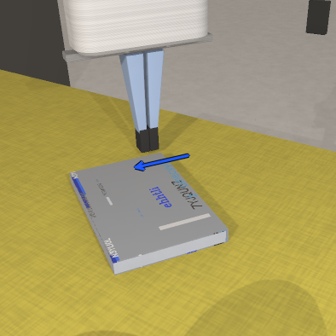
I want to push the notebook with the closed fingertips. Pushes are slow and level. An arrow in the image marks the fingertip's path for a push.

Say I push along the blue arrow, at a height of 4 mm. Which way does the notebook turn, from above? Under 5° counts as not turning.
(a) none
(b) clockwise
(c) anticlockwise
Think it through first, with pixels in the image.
The push goes from (187, 155) to (136, 167).
In the image, it goes mostly left.
The center of mass is at (141, 204).
The push's line passes above the center of mass.
Pushing left, above the center of mass, turns it counterclockwise.
Answer: c
